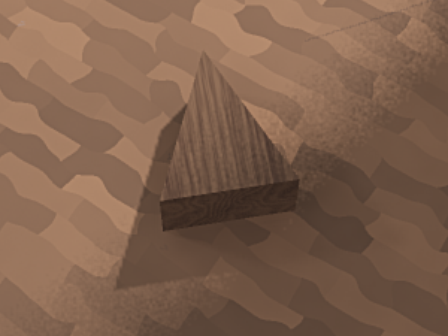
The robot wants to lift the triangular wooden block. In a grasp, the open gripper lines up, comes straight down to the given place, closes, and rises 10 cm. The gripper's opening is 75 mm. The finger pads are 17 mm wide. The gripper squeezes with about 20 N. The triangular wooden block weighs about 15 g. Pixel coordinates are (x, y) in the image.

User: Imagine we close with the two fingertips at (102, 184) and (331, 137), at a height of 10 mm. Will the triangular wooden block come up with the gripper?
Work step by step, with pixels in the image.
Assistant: Way in: clear.
The fingers overlap it by 14 mm from their tips.
Width at the pads: 35 mm
Once gripped, the pads press on it about 25° from head-on.
Weight: about 15 g
Center of mass: (220, 157), 1 mm horizontally from the middle of where it's gripped
The pads can hold that.
Answer: Yes.
